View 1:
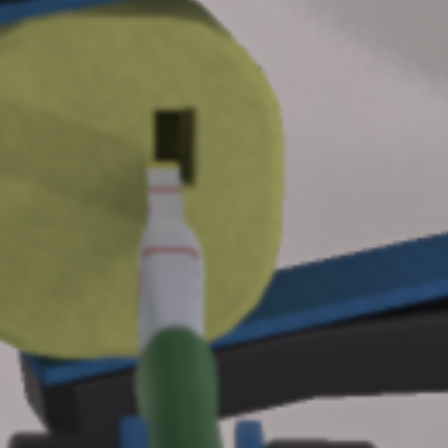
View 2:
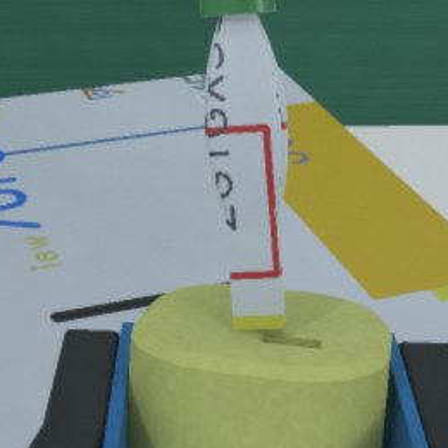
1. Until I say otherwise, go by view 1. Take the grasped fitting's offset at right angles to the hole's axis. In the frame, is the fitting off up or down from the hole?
down

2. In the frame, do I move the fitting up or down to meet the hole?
up

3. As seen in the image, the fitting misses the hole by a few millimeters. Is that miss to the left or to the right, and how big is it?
To the left, 0.8 mm

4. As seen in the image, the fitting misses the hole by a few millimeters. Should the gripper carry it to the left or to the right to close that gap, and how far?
To the right, 0.8 mm

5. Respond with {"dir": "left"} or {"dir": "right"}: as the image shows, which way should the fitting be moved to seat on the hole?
{"dir": "right"}

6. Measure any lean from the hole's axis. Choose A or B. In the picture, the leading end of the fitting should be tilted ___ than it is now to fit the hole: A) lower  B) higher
A

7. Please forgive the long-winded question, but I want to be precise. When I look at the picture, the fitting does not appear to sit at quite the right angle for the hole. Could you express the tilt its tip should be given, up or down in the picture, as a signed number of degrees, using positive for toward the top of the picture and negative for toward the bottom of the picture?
-8°

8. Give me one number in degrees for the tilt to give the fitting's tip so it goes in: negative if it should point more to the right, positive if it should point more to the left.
+5°

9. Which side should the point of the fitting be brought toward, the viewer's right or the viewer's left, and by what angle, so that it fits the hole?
The viewer's left, 5°
